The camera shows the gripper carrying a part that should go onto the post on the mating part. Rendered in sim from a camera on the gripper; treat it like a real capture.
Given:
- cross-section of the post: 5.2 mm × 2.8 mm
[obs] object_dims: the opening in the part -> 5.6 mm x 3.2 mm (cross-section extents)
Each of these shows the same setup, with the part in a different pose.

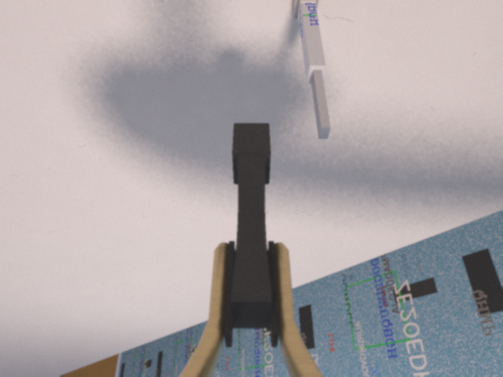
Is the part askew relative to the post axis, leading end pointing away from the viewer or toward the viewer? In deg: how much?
13° away

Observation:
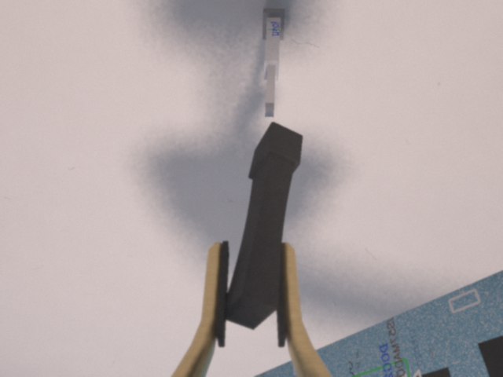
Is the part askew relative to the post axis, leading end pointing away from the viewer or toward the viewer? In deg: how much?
1° away

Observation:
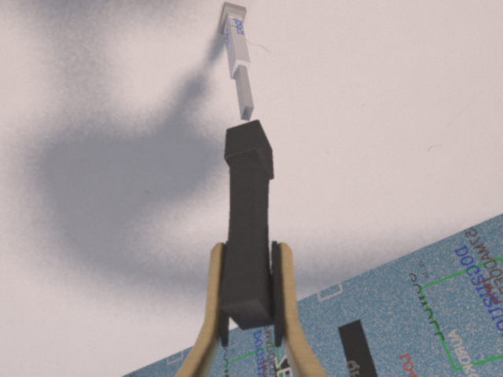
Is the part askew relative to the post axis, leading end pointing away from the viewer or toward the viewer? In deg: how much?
2° away

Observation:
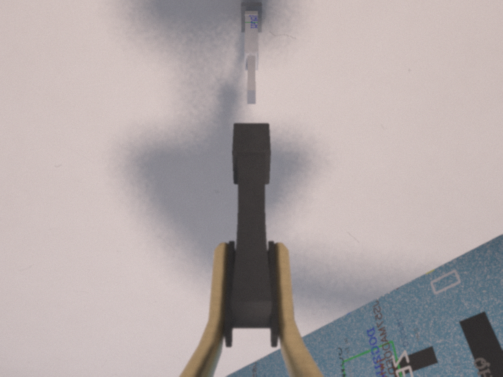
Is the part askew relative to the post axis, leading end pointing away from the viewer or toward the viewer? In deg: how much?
0°

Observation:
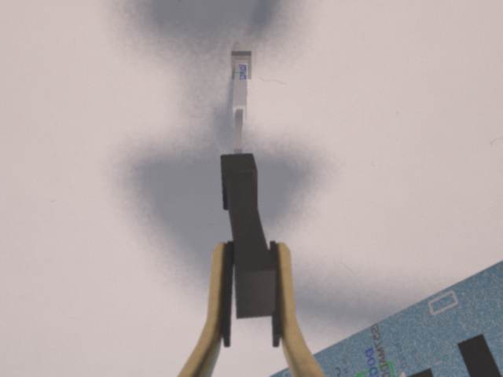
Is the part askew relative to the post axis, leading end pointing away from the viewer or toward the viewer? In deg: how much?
17° away

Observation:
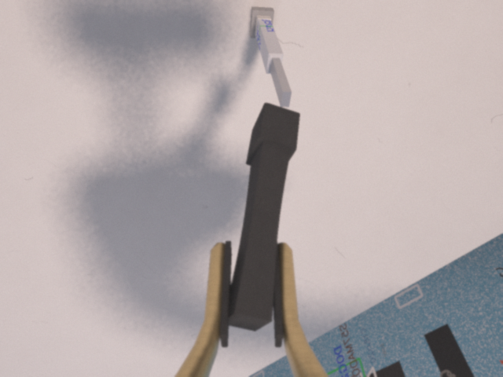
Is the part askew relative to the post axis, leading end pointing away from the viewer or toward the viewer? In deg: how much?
10° toward

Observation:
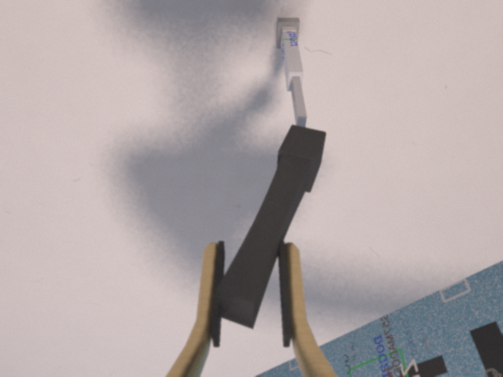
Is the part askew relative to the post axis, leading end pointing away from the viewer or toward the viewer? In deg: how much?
5° away

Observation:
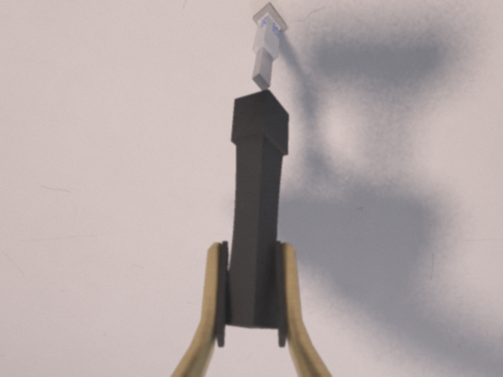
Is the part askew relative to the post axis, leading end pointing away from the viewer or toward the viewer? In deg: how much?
29° toward
